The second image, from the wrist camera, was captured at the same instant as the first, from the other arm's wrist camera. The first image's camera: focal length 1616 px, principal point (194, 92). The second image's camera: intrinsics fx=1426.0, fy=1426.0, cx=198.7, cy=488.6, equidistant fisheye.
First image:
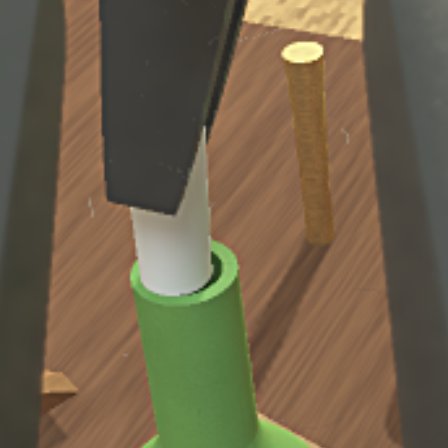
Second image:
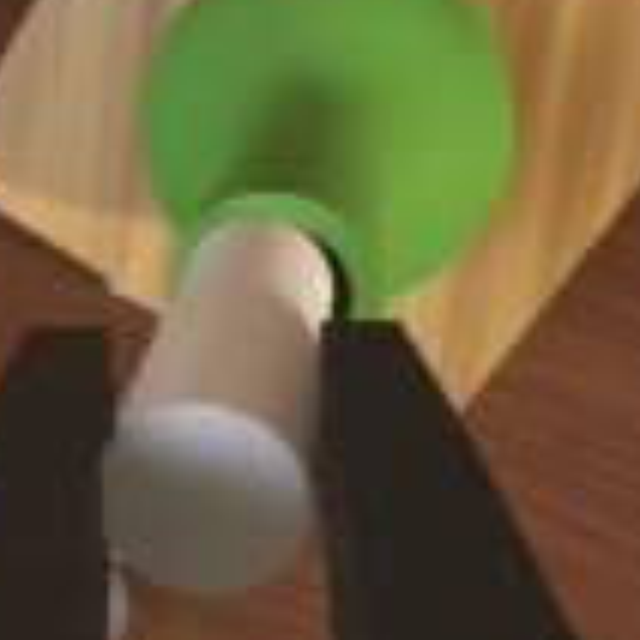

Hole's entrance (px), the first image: (184, 270)
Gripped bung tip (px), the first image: (176, 273)
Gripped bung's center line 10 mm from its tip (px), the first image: (172, 234)
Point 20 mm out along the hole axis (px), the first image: (172, 193)
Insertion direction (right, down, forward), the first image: [0.12, 0.84, 0.52]
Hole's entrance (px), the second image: (273, 296)
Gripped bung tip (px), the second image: (258, 285)
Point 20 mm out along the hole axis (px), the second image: (250, 372)
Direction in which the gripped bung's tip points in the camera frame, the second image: [0.14, -0.51, 0.85]
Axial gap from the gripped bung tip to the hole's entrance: 0.5 mm
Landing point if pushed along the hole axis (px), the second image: (259, 283)
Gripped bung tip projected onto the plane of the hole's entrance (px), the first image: (176, 275)

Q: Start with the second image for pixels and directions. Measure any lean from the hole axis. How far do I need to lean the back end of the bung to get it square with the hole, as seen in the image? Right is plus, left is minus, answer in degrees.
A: -1.5°

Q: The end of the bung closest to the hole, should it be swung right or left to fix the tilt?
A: It should be swung right.

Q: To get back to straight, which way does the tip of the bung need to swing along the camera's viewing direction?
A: Away from the camera

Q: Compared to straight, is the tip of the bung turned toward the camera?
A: Yes

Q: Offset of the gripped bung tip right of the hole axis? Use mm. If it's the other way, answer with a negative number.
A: -1.8

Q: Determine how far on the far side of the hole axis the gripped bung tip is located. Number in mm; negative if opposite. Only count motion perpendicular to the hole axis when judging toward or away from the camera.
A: -0.9

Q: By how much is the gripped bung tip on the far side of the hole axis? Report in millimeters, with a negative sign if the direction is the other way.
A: -0.9
